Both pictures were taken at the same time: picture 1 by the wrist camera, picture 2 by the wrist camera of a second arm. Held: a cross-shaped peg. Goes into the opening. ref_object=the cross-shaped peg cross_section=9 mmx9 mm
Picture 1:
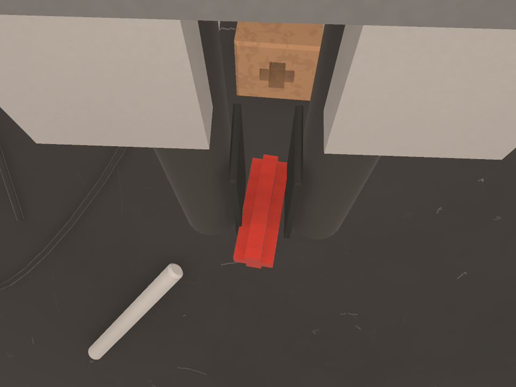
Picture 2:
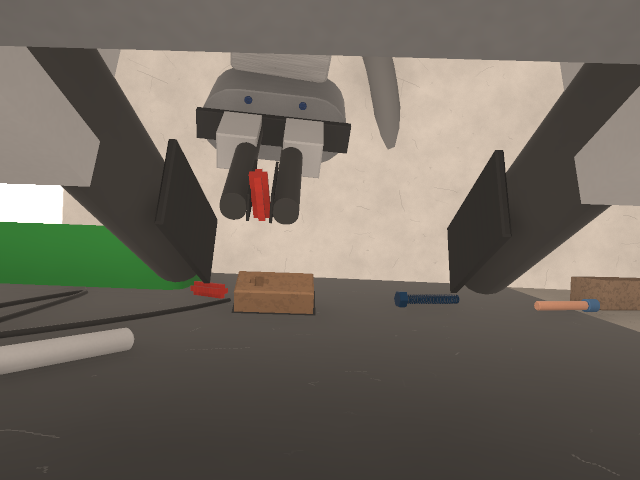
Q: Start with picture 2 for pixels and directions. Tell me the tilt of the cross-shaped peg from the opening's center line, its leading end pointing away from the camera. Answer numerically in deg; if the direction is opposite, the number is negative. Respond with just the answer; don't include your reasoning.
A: 10

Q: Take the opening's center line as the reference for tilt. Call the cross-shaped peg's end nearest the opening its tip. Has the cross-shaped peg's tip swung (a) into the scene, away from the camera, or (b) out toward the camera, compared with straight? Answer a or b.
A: a
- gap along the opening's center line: 35.7 mm
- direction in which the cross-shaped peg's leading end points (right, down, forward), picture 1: [0.17, -0.92, 0.35]

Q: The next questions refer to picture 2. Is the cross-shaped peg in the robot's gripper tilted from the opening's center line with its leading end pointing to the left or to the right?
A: right

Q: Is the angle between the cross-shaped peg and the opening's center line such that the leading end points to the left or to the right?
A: right

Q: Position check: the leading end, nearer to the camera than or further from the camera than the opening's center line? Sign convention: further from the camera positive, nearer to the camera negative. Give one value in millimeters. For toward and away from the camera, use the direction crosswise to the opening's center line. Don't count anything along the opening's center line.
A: 5.7

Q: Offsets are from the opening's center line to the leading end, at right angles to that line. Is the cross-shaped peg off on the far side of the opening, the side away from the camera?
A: Yes
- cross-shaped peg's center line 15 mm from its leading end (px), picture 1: [260, 220]
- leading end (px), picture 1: [270, 163]
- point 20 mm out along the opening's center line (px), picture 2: [259, 248]
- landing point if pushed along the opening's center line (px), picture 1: [281, 60]
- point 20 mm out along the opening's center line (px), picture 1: [271, 128]
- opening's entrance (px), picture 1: [276, 75]
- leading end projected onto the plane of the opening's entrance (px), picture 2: [262, 275]
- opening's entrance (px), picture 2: [259, 281]
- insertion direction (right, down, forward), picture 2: [-0.05, 0.90, 0.44]
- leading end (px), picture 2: [262, 216]

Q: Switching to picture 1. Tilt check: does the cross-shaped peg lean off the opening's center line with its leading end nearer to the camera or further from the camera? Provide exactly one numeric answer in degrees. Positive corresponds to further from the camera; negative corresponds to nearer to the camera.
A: -10

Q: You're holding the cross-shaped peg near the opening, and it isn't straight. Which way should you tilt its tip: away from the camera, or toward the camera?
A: away
